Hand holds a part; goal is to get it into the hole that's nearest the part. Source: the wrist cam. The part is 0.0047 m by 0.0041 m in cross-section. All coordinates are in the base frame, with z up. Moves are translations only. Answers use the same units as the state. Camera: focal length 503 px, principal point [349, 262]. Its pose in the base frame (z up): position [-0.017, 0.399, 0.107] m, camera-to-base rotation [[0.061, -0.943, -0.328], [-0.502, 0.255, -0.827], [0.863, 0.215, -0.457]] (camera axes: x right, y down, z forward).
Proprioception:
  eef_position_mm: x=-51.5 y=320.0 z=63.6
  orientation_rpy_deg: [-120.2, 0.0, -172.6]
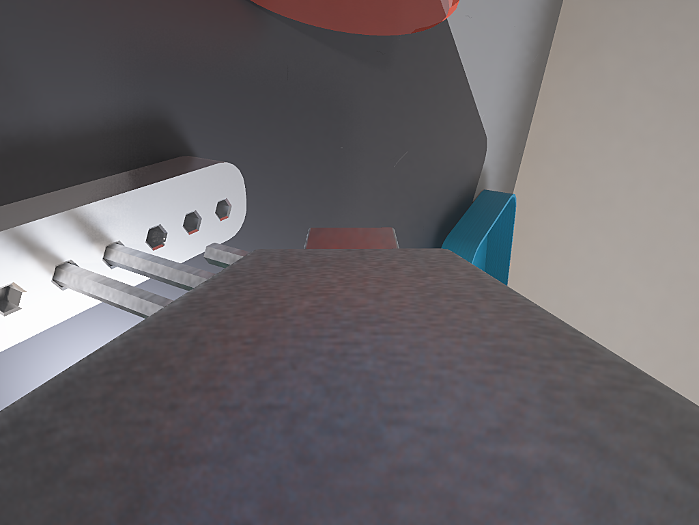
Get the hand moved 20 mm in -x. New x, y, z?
x=-71.5 y=320.0 z=63.6

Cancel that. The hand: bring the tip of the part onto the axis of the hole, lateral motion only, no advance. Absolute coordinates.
x=-51.5 y=320.0 z=63.6

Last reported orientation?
[-120.2, 0.0, -172.6]
